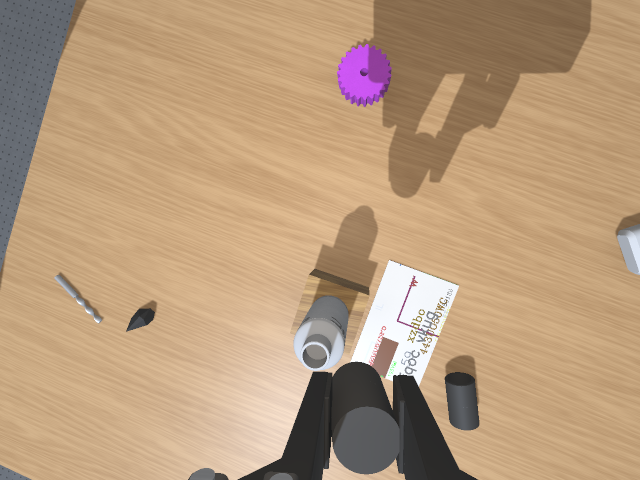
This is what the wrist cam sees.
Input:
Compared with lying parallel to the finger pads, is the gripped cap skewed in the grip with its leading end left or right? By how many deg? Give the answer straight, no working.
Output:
5.0° left
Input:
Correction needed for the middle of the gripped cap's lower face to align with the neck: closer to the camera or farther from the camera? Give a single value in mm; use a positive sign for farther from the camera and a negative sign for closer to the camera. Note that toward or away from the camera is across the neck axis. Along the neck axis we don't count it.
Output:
5
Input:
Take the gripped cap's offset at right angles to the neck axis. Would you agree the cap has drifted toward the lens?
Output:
Yes
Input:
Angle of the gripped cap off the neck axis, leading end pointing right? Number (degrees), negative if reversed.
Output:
-6.5
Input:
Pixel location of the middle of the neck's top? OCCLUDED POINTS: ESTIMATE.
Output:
x=314, y=356
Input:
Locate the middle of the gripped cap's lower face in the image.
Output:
x=356, y=387
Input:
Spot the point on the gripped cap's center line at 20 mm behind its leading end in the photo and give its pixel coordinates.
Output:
x=362, y=417
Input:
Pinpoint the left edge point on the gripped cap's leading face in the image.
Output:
x=330, y=382
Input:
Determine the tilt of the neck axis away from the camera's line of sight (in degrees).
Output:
24.6
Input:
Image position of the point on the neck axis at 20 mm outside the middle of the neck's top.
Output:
x=307, y=376
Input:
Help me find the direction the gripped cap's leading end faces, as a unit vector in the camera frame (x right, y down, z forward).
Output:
[-0.02, -0.03, 1.00]
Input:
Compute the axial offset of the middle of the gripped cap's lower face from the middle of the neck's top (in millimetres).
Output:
29
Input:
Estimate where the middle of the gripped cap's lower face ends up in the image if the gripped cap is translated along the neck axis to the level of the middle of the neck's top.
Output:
x=357, y=356
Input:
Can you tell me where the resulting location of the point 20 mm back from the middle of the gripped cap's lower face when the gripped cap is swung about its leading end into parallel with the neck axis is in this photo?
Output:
x=354, y=418
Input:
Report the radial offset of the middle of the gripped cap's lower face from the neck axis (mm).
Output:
20
